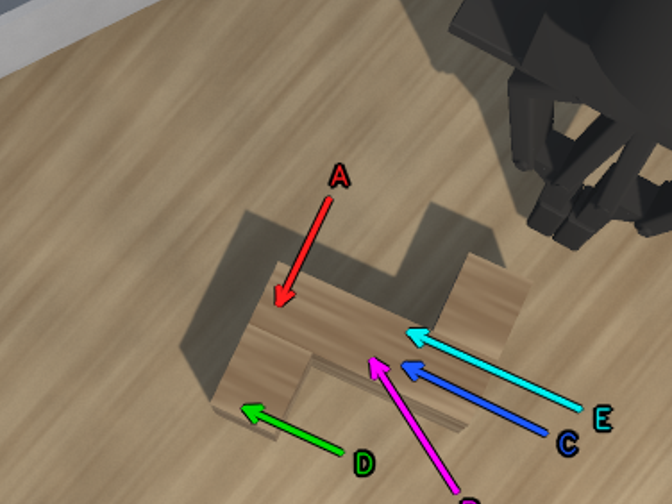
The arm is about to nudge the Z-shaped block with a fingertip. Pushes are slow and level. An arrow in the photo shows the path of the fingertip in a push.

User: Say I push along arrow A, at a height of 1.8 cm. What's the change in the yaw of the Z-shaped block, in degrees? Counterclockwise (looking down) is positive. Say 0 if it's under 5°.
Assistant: 18
